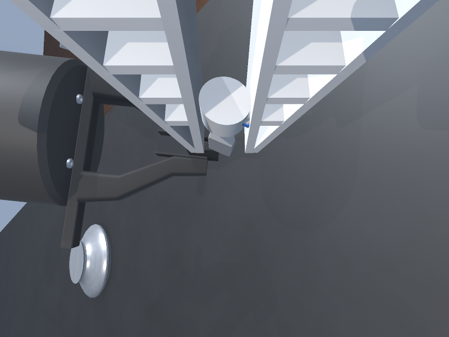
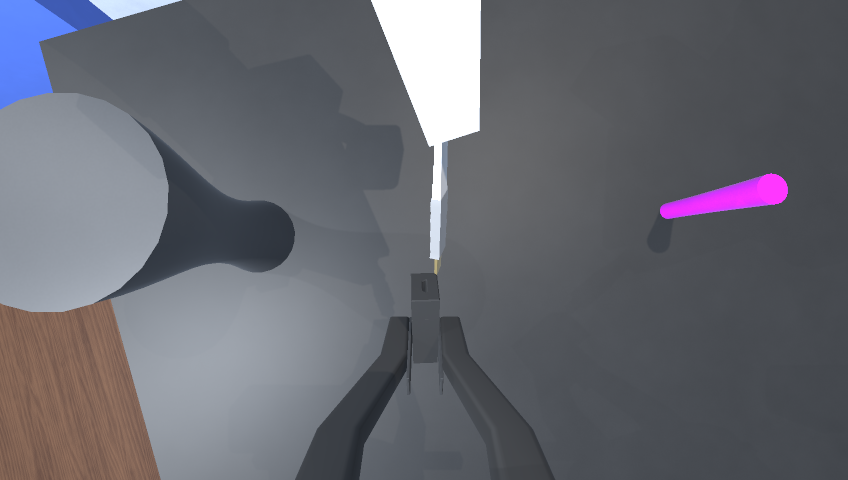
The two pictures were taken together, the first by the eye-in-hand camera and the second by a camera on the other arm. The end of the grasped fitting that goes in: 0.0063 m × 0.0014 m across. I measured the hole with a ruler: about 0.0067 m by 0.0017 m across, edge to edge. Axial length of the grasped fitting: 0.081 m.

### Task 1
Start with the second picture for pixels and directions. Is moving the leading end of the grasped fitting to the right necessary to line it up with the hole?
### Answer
No

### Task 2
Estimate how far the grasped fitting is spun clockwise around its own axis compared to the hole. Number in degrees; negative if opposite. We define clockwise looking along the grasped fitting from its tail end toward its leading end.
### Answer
20

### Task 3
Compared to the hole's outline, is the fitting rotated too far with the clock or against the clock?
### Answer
with

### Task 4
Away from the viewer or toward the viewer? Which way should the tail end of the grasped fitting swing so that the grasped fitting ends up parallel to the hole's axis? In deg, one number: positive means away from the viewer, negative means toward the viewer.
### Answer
0

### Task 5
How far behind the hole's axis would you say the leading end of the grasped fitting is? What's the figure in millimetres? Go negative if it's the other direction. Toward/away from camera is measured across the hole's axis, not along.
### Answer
9

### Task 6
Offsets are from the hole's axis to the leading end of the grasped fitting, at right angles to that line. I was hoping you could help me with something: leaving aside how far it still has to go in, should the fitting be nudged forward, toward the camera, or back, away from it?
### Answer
forward
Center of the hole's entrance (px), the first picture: (203,139)
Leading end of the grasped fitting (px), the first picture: (220,151)
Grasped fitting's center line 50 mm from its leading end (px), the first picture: (222,128)
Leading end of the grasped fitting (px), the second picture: (437,269)
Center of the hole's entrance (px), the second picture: (424,285)
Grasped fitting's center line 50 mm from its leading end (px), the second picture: (441,146)
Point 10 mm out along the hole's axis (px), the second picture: (424,265)
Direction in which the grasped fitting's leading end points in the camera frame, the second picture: [0.00, 0.81, 0.58]
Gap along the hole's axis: 0 mm
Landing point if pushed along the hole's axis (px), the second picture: (437,270)
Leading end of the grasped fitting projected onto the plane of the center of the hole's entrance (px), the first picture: (220,151)

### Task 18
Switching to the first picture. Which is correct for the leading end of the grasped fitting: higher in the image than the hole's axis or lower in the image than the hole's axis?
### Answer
Lower

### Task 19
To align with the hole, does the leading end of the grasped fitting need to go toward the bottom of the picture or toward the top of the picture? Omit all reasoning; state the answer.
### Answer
Up
